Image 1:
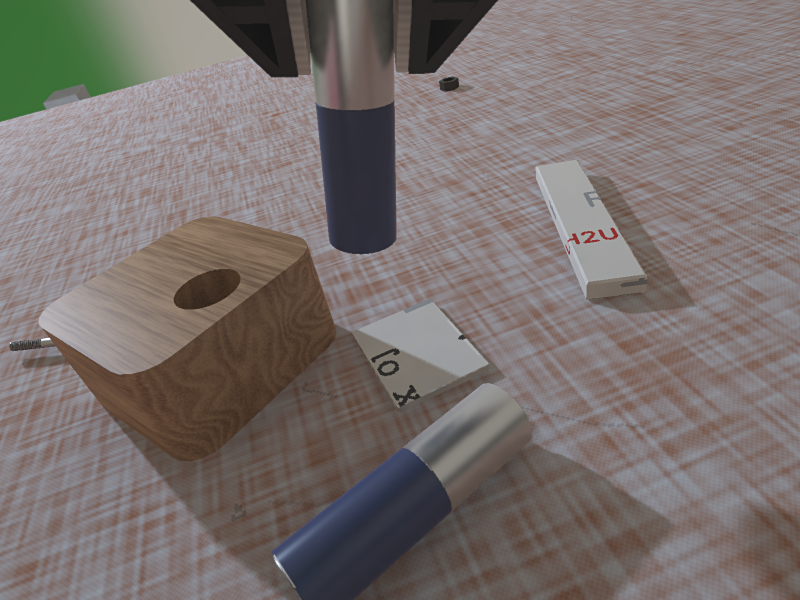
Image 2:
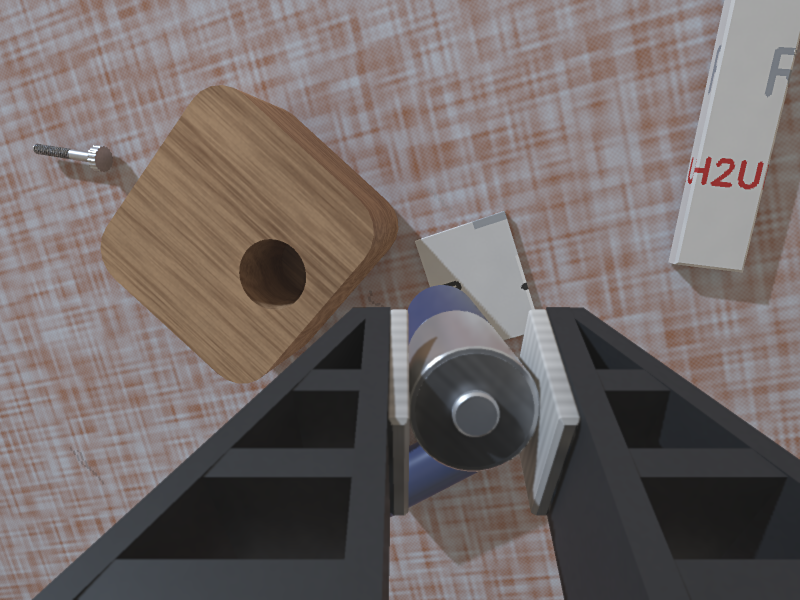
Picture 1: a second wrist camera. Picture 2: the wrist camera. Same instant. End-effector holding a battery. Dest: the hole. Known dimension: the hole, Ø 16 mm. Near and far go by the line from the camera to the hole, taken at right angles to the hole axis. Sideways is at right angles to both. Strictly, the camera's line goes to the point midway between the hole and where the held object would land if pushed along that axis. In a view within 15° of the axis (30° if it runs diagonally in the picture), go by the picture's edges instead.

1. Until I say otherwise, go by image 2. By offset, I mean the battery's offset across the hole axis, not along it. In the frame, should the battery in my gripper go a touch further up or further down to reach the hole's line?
up

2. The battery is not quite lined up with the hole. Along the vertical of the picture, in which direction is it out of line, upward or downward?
Downward

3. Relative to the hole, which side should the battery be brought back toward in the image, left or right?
Left

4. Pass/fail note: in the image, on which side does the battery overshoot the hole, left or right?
Right

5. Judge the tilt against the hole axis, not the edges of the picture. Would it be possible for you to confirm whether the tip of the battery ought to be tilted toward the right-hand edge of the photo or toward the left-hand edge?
It ought to be tilted toward the right-hand edge.
